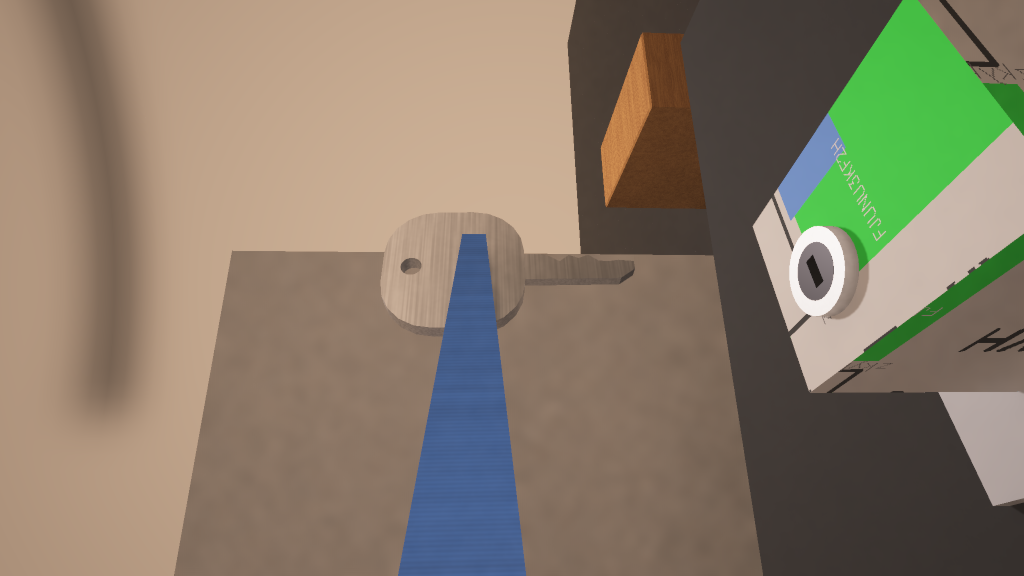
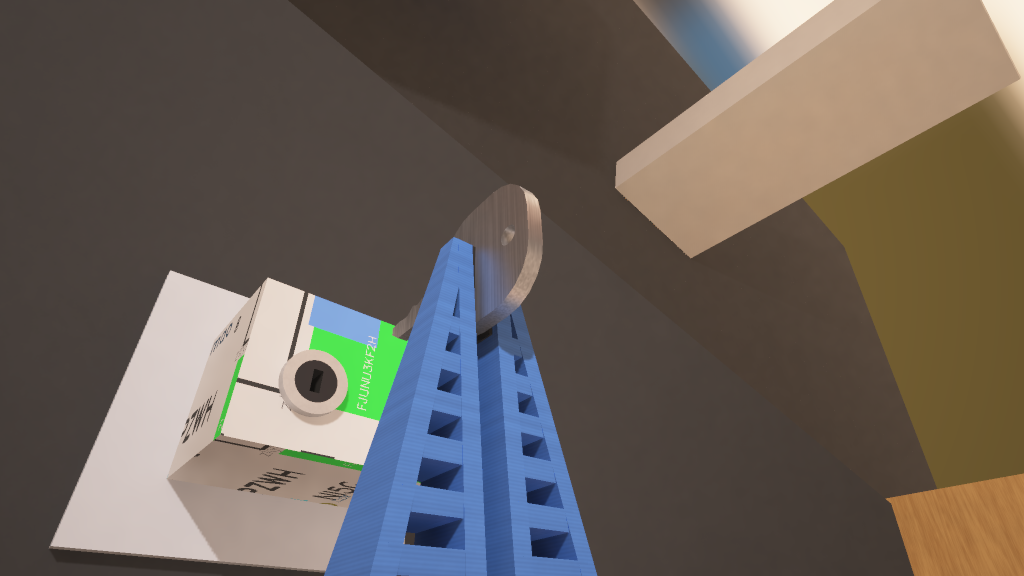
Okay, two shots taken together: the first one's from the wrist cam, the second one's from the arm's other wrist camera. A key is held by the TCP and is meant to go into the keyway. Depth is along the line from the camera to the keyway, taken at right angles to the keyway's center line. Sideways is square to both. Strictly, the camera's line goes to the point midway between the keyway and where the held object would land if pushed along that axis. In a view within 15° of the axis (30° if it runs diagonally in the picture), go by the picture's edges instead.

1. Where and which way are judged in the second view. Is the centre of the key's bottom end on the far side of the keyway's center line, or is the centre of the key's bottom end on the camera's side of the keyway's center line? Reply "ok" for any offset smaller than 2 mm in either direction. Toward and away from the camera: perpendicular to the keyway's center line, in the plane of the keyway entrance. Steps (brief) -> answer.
The second view: leading end at (396, 333), keyway at (316, 381)
The first view: leading end at (633, 268), keyway at (814, 271)
Let g be the gap along the axis, d the offset away from the second view's camera, and s the offset downward in the second view
s ≈ 2.3 mm
In the second view it looks 19.9 mm out along the axis: 0.51 g + 0.86 d - 0.01 s = 19.9
In the first view it looks 31.1 mm out along the axis: 0.84 g - 0.04 d - 0.53 s = 31.1
Solving: g = 38.5 mm, d = 0.3 mm
So: ok

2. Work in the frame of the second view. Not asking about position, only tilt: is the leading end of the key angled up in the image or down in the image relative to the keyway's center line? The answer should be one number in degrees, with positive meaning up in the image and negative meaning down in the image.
-2

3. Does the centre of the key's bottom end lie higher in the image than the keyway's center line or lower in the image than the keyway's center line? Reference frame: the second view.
Lower

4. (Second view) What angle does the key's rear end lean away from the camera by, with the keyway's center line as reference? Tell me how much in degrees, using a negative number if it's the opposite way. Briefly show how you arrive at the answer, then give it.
If it were straight, the key would be seen about 40° from end-on
It's seen about 38° from end-on
Its rear end leans 40 - 38 = 2° towards the camera, so its leading end points away from the camera
So: -2

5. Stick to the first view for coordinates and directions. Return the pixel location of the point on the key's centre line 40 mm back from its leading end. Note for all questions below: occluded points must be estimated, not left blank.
(428, 270)

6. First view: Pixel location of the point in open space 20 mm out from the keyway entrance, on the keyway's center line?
(719, 270)

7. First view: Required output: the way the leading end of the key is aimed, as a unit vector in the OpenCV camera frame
[1.00, -0.01, 0.03]

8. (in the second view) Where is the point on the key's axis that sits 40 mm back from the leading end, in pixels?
(504, 247)

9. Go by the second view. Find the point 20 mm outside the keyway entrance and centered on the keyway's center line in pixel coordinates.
(351, 354)

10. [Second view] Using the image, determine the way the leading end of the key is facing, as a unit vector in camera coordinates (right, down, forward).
[-0.63, 0.45, 0.64]

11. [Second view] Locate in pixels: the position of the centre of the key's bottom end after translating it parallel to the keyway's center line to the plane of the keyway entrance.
(323, 386)

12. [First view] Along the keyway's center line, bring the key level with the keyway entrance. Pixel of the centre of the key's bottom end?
(822, 269)

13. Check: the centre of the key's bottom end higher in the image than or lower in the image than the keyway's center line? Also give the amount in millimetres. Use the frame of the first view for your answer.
Higher, 0.3 mm
